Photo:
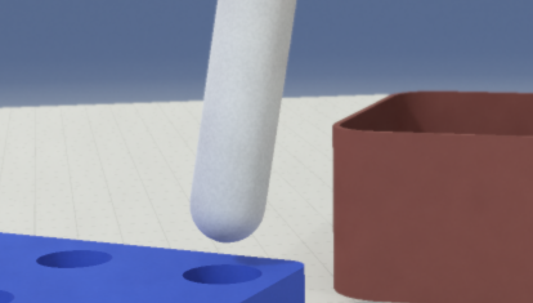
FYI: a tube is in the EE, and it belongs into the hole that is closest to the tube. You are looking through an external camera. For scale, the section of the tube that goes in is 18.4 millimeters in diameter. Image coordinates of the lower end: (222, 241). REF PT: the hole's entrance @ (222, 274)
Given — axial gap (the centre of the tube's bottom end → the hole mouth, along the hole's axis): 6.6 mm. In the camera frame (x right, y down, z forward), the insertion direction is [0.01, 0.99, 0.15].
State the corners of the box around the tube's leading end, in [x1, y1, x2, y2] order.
[214, 239, 229, 243]

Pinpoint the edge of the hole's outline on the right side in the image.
(262, 273)

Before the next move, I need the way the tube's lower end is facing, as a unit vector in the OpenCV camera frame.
[-0.15, 0.98, 0.11]

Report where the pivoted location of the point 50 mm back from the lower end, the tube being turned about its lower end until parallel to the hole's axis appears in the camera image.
(218, 34)

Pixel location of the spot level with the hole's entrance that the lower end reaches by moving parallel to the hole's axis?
(222, 267)

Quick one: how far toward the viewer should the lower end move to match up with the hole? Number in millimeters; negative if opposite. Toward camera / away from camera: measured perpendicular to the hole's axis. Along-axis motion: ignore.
6.2

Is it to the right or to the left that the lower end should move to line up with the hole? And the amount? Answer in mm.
left, 0.2 mm

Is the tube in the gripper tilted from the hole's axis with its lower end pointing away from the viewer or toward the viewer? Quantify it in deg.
toward, 2°

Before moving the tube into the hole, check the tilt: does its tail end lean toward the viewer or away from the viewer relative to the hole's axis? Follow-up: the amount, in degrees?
away, 2°
